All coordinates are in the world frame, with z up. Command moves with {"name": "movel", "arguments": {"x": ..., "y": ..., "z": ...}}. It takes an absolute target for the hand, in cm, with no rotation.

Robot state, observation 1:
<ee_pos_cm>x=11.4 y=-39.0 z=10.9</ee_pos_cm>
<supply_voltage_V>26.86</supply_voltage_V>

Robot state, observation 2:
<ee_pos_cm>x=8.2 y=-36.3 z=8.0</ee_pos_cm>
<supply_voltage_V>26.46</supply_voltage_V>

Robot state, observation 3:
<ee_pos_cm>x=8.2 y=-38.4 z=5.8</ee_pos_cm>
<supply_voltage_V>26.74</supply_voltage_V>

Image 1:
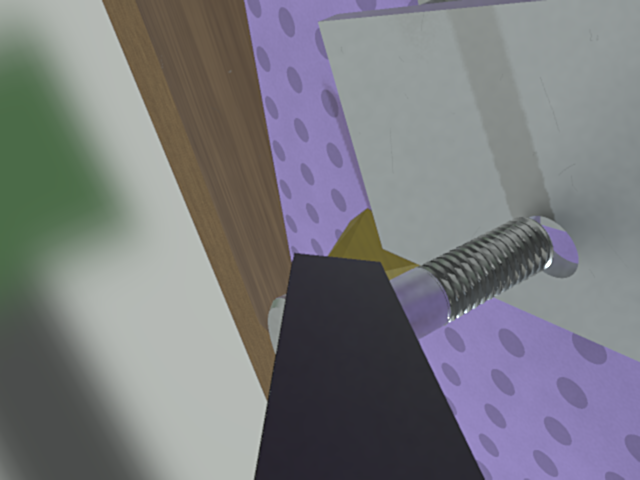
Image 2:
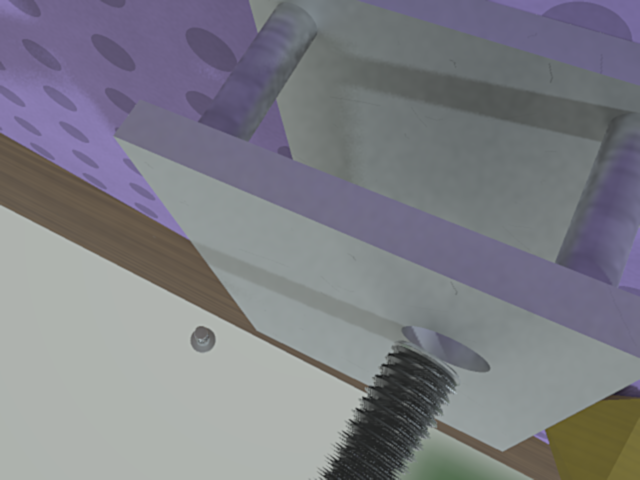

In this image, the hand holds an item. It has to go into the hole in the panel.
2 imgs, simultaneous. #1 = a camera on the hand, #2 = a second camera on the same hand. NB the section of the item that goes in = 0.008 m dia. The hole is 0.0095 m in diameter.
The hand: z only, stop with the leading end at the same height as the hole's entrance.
{"name": "movel", "arguments": {"x": 8.2, "y": -38.4, "z": 5.7}}
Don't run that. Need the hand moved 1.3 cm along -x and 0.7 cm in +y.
{"name": "movel", "arguments": {"x": 6.9, "y": -37.7, "z": 5.8}}
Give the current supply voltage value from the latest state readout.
26.74 V
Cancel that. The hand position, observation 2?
x=8.2 y=-36.3 z=8.0
